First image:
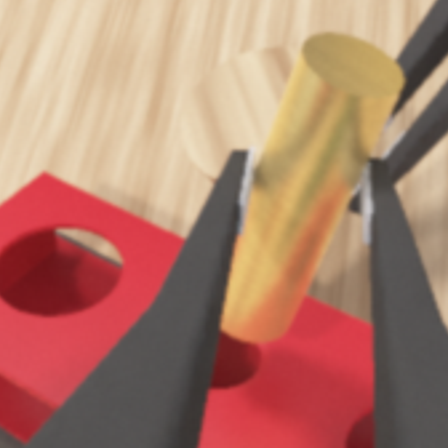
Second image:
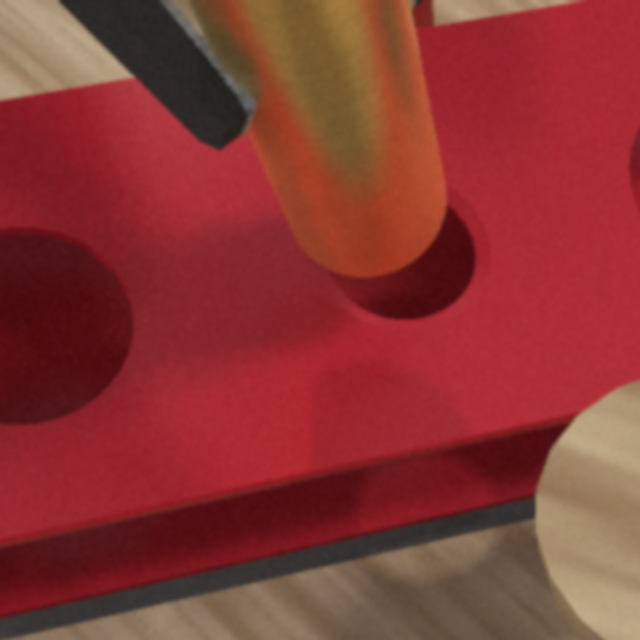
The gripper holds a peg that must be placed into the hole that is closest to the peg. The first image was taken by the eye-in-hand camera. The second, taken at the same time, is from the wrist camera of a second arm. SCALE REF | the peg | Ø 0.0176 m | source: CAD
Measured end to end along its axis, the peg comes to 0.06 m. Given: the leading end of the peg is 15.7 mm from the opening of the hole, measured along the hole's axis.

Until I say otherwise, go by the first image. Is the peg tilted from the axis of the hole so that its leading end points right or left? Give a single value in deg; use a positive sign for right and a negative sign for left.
-15
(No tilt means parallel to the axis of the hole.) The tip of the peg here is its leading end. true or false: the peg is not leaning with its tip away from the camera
false
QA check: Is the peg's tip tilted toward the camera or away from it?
The tip is tilted 2° away from the camera.
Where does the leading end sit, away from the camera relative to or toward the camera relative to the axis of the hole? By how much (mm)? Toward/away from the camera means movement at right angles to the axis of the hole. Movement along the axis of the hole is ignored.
Toward, 1.5 mm
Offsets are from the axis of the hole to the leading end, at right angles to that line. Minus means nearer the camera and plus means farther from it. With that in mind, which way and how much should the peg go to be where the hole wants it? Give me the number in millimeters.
+1.5 mm
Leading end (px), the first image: [249, 308]
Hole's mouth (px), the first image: [218, 354]
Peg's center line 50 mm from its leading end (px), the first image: [332, 112]
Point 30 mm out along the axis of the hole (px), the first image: [217, 249]
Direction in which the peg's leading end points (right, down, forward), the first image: [-0.26, 0.76, 0.59]
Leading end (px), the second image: [366, 200]
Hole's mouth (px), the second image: [401, 249]
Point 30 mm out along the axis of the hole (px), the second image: [427, 92]
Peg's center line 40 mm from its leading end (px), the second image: [306, 14]
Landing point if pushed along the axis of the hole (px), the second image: [357, 274]
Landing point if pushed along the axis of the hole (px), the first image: [247, 359]
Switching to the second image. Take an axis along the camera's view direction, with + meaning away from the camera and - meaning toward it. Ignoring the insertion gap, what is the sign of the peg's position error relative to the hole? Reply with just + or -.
-
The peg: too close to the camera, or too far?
Too close
